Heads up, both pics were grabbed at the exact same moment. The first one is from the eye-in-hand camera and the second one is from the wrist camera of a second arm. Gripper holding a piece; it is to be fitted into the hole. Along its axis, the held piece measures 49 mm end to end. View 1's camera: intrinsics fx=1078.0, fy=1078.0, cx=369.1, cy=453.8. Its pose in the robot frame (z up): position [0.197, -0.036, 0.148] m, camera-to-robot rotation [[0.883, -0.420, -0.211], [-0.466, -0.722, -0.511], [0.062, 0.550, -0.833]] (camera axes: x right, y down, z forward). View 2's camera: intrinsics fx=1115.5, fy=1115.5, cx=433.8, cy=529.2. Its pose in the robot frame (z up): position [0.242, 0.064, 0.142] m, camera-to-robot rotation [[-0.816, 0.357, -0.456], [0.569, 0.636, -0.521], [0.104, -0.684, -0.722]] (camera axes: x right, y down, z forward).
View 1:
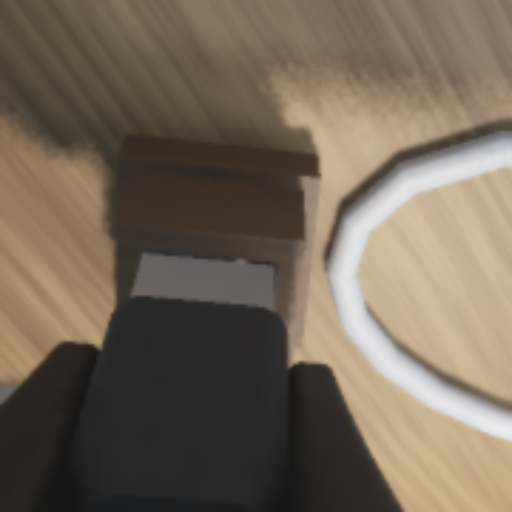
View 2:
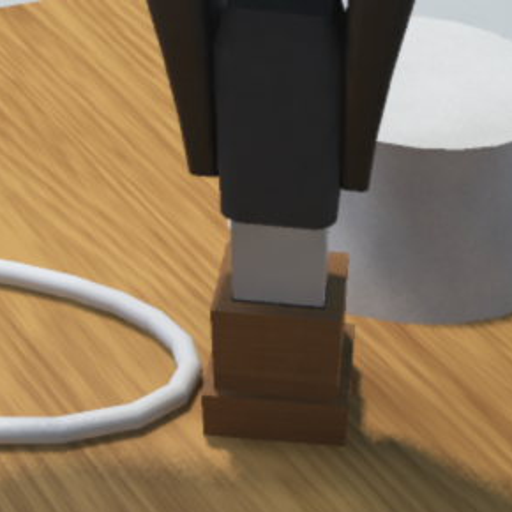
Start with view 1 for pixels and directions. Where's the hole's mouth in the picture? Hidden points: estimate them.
(207, 313)
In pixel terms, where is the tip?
(206, 313)
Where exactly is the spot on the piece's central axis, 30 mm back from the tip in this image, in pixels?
(188, 446)
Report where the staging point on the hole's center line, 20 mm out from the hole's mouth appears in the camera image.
(195, 395)
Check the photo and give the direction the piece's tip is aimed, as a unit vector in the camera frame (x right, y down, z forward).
[-0.07, -0.55, 0.83]
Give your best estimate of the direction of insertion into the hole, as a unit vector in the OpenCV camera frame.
[-0.06, -0.55, 0.83]
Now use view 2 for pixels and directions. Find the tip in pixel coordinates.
(282, 279)
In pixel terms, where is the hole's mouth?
(282, 280)
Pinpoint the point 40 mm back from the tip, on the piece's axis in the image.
(283, 55)
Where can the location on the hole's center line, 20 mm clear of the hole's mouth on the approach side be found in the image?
(282, 177)
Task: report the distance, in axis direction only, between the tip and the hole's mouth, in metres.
0.0002 m
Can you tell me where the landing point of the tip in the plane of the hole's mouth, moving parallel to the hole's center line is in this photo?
(282, 280)
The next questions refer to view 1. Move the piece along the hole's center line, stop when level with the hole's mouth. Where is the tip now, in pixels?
(206, 313)
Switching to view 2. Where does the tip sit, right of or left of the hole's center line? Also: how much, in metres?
Right, 0.0001 m
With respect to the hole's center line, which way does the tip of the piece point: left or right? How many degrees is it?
0°
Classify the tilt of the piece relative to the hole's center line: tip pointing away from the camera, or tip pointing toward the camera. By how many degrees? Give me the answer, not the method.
0°
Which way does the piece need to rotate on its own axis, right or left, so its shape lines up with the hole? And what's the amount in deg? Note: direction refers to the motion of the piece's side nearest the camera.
0°
